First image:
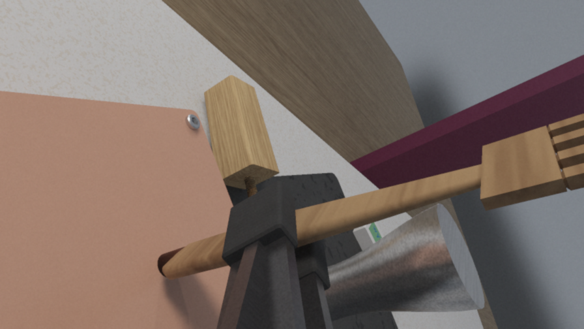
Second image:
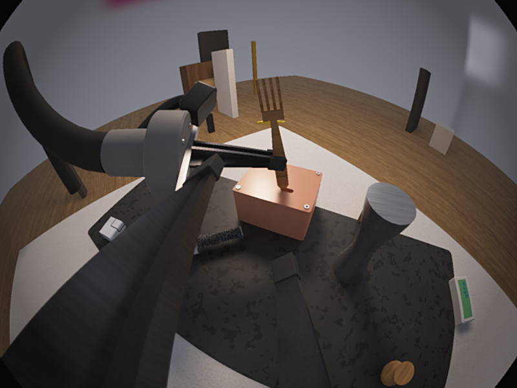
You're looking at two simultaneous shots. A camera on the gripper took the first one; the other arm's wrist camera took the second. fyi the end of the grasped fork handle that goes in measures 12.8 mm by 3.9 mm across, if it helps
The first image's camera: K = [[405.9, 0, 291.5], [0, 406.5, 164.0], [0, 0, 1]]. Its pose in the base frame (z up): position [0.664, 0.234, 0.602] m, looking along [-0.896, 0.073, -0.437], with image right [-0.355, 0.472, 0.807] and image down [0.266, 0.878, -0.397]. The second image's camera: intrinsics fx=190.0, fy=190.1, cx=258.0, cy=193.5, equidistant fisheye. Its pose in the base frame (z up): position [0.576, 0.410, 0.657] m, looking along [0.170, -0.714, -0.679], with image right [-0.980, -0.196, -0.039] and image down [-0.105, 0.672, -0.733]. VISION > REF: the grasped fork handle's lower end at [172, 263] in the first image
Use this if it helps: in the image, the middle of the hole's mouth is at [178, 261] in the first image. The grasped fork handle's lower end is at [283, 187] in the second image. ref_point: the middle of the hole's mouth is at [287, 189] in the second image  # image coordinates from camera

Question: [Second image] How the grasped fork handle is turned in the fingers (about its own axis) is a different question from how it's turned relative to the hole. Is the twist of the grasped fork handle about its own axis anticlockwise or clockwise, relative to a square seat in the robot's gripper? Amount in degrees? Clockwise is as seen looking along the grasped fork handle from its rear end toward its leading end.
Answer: Clockwise, 12°

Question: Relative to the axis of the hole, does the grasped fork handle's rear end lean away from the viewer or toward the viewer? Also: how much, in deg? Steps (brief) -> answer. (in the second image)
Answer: Leading end at [283, 187]
50 mm back along its center line: [278, 149]
If it were straight, that would be at [285, 147]
The difference has a component of 1.3 px toward the viewer
At about 0.51 px/mm, that's 1.3 / 0.51 = 2.5 mm
Its rear end leans asin(2.5 / 50) = 3° that way, so its leading end points away from the viewer
Final answer: Toward, 3°

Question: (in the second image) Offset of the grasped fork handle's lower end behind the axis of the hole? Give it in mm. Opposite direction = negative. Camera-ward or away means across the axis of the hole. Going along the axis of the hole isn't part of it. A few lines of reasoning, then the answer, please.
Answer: The second image: leading end at [283, 187], hole at [287, 189]
The first image: leading end at [172, 263], hole at [178, 261]
Let g be the gap along the axis, d the offset away from the second image's camera, and s the offset to the right in the second image
s ≈ -4.3 mm
In the second image it looks 2.3 mm out along the axis: 0.75 g + 0.66 d + 0.01 s = 2.3
In the first image it looks -0.1 mm across the axis (down is positive): -0.97 d - 0.24 s = -0.1
Solving: g = 2.1 mm, d = 1.2 mm
Final answer: 1.2

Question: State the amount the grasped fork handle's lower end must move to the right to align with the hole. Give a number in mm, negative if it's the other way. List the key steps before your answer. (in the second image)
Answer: Leading end at [283, 187], hole at [287, 189]
Gap along the axis ≈ 2.0 mm
Pushed straight in, it lands at [283, 189]
Its miss has a component of 3.8 px to the left
Scale that way ≈ 0.89 px/mm
Offset = 3.8 / 0.89 = 4.3 mm
Final answer: 4.3

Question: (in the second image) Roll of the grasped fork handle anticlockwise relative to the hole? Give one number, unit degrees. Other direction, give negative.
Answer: 22

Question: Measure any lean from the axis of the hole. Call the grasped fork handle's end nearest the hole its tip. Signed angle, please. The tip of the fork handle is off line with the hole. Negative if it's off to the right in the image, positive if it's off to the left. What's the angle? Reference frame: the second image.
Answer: -8°
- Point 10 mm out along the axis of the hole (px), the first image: [204, 250]
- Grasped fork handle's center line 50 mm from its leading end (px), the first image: [327, 219]
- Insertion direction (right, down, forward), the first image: [-0.81, 0.40, 0.44]
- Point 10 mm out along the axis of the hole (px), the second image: [287, 183]
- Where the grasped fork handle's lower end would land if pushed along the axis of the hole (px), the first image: [167, 265]
